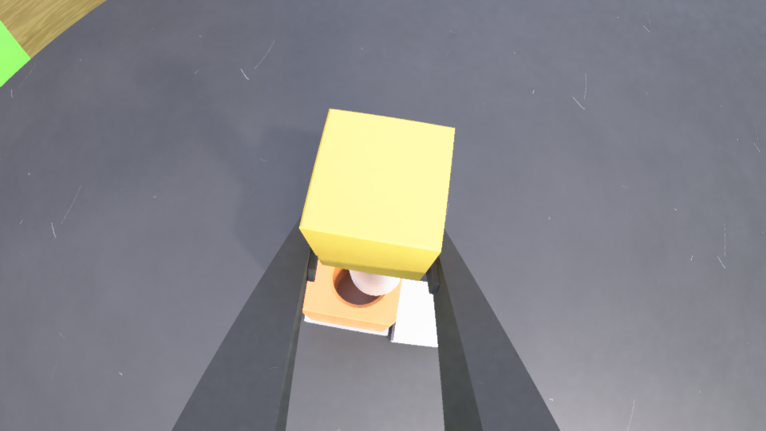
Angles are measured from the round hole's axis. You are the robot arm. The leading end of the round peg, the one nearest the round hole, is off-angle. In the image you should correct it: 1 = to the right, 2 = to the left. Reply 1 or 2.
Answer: 2

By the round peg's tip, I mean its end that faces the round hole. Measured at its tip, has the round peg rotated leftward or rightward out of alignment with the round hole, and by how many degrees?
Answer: Rightward, 3°

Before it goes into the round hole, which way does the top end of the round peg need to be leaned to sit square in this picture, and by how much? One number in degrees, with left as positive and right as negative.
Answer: -3°

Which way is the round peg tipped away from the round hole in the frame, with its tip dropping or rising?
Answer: rising

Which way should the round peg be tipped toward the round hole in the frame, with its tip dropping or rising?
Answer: dropping

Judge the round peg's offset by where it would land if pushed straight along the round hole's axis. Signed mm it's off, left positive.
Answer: -8 mm

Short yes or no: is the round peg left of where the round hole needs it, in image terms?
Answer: No

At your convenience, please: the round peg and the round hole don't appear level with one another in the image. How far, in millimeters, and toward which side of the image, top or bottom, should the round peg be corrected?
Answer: Toward the top, 2 mm

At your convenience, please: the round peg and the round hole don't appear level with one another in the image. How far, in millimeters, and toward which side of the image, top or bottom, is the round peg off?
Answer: Toward the bottom, 2 mm
